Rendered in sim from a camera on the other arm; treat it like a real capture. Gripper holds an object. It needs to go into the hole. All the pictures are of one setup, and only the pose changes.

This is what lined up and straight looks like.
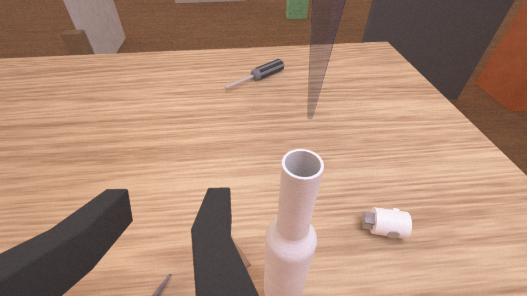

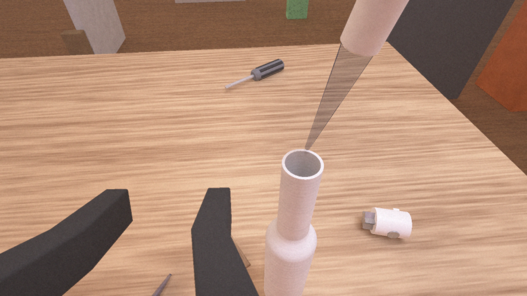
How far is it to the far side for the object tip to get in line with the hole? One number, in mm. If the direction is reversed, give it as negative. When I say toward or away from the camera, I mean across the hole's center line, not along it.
-8
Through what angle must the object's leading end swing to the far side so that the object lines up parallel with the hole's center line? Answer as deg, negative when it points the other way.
-5
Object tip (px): (307, 148)
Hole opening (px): (302, 163)

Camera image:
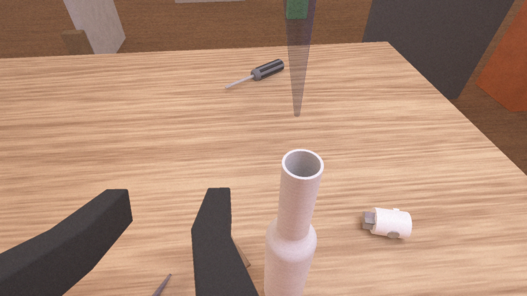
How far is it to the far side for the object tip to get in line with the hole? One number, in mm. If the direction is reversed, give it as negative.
-3
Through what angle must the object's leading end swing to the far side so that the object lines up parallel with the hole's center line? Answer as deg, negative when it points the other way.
-2
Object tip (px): (297, 115)
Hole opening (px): (302, 163)
